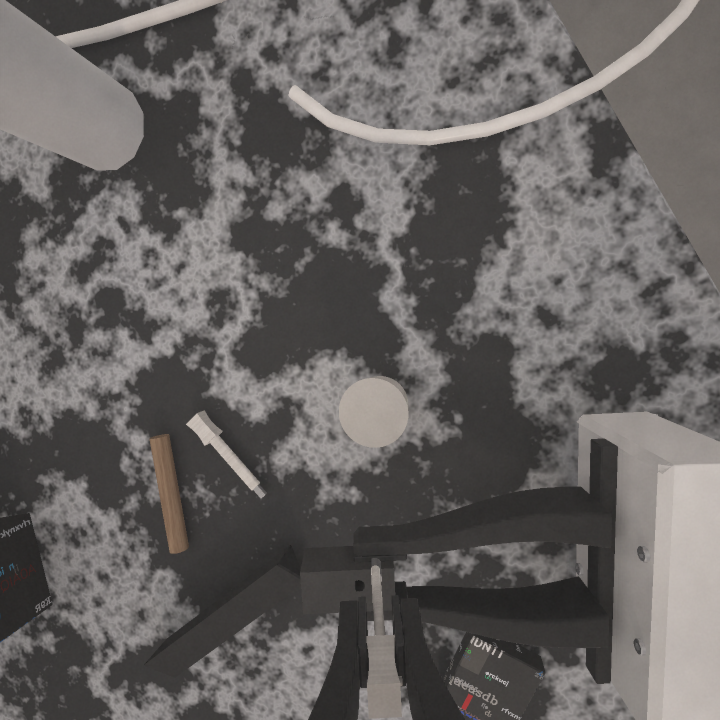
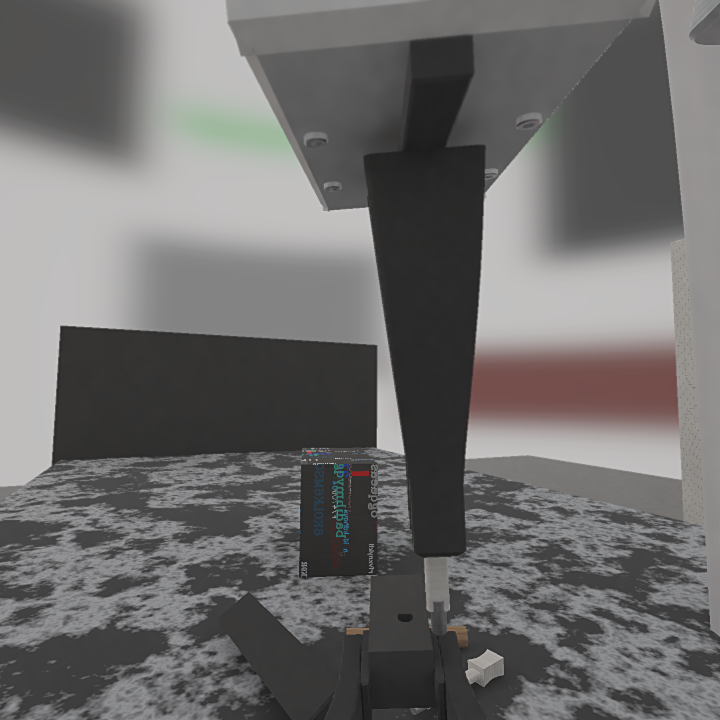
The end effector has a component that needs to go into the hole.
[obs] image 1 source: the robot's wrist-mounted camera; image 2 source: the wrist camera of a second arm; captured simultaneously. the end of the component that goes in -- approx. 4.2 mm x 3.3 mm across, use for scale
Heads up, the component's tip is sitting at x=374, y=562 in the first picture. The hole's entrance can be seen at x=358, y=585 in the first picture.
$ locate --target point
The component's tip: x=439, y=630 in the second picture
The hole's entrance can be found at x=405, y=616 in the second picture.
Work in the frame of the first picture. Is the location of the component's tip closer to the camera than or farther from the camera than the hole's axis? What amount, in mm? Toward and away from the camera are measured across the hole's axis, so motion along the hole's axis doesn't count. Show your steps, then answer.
The first picture: tip at x=374, y=562, hole at x=358, y=585
The second picture: tip at x=439, y=630, hole at x=405, y=616
Let g be the gap along the axis, d the offset away from the first picture's camera, and s the offset to the right in the first picture
s ≈ 6.0 mm
In the first picture it looks -7.5 mm out along the axis: 0.57 g + 0.82 d - 0.02 s = -7.5
In the second picture it looks -3.4 mm out along the axis: 0.82 g + 0.01 d - 0.58 s = -3.4
Solving: g = 0.2 mm, d = -9.1 mm
So: Closer, 9.1 mm
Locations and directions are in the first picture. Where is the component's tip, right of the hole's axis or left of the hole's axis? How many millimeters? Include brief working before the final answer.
Tip at x=374, y=562, hole at x=358, y=585
Gap along the axis ≈ 0.2 mm
Pushed straight in, it lands at x=374, y=562
Its miss has a component of 16.7 px right
Scale that way ≈ 2.77 px/mm
Offset = 16.7 / 2.77 = 6.0 mm
So: Right, 6.0 mm
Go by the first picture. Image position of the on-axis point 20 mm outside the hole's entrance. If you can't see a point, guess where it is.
x=358, y=625
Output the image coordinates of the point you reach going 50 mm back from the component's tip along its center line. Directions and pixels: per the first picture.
x=383, y=680
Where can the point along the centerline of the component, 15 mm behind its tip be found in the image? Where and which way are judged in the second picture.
x=436, y=578
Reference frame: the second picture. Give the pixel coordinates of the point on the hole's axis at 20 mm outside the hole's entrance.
x=401, y=549
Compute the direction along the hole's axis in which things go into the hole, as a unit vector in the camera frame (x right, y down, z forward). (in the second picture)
[0.07, 0.99, 0.09]
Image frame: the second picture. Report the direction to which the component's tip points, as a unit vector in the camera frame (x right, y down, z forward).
[0.07, 0.99, 0.11]
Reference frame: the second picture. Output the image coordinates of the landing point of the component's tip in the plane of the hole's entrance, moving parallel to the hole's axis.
x=439, y=631
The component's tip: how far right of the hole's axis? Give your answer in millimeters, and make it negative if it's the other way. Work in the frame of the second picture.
+9.2
